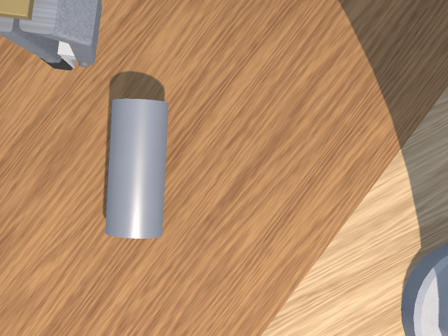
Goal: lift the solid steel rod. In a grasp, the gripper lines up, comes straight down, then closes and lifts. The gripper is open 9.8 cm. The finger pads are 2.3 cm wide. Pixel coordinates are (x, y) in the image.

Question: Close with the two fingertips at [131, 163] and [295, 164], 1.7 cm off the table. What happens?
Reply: A finger hits the solid steel rod on the way in.
